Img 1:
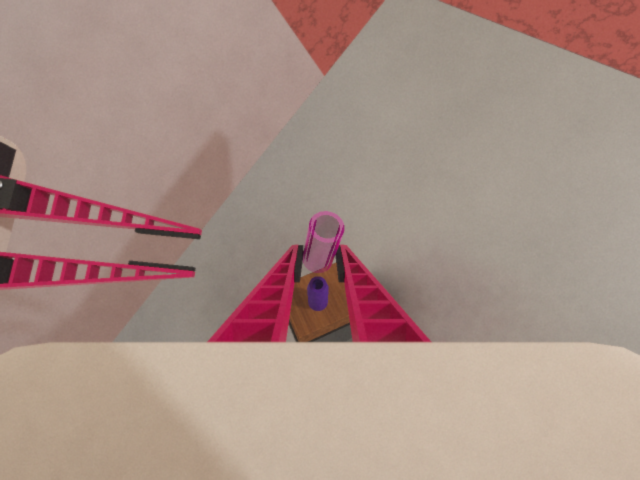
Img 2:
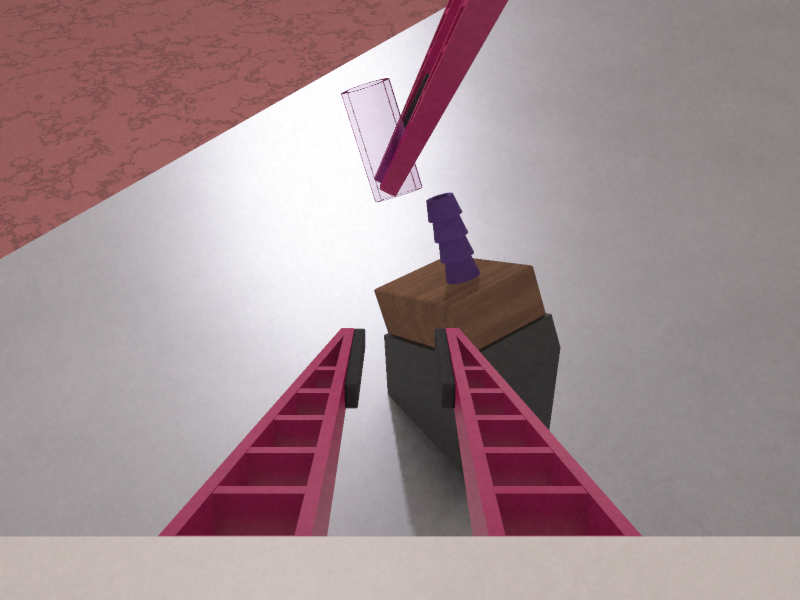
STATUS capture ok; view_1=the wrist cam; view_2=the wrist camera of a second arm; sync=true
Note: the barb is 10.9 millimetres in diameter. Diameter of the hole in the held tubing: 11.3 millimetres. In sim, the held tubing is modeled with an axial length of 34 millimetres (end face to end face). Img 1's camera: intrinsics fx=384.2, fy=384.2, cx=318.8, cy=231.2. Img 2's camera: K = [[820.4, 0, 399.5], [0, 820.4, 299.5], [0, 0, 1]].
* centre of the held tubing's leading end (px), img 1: (317, 259)
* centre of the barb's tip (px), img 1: (317, 284)
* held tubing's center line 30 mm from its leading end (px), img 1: (325, 230)
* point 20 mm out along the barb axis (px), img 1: (317, 268)
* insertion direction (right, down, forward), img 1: [0.00, 0.48, 0.88]
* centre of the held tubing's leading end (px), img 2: (399, 195)
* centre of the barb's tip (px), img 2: (439, 197)
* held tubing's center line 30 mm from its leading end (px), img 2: (368, 98)
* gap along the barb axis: 4.5 mm
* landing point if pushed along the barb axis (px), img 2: (403, 208)
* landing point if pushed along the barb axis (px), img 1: (317, 262)
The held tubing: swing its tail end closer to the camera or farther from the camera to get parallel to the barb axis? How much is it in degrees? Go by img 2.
closer, 6.9 degrees
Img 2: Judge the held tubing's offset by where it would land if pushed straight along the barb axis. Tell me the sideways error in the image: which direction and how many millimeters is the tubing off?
Left, 11.6 mm
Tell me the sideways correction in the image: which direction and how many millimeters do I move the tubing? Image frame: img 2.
Right, 11.6 mm
